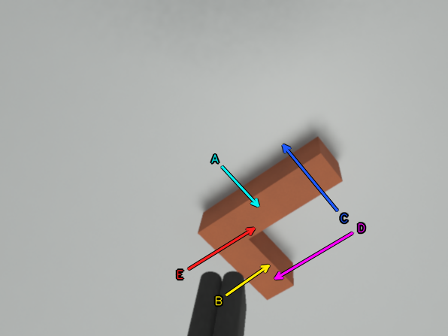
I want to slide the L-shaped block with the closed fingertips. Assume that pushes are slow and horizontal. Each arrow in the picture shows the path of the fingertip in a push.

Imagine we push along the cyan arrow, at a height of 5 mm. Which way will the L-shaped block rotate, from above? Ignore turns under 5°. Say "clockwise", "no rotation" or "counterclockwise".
no rotation
